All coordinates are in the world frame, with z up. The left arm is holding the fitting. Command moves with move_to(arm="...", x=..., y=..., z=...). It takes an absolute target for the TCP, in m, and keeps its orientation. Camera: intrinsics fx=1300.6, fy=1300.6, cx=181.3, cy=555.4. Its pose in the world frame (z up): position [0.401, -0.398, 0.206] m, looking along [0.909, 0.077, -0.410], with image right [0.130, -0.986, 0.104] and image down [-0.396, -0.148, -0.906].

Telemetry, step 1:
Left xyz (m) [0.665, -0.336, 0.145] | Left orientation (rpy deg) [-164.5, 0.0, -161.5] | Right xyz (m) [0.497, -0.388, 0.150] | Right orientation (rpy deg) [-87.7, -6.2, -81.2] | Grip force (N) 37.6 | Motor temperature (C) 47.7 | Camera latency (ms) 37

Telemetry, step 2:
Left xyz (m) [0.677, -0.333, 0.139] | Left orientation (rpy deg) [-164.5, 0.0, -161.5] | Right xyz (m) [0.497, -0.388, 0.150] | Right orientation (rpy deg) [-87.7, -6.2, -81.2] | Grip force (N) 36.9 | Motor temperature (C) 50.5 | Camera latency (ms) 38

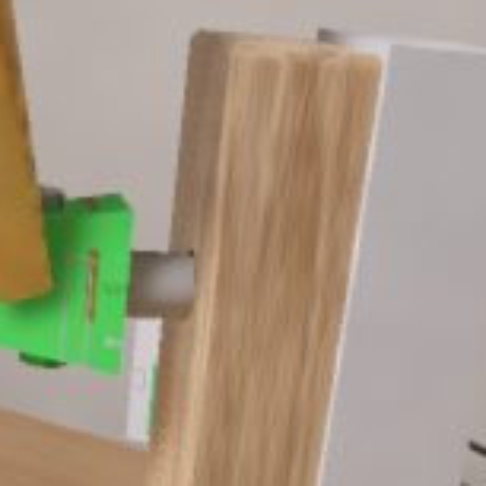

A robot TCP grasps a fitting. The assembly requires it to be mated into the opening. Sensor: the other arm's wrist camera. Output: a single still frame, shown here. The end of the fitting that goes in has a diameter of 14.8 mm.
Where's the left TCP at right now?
[0.677, -0.333, 0.139]
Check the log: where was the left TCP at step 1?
[0.665, -0.336, 0.145]
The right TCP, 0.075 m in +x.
move_to(arm="right", x=0.572, y=-0.388, z=0.150)
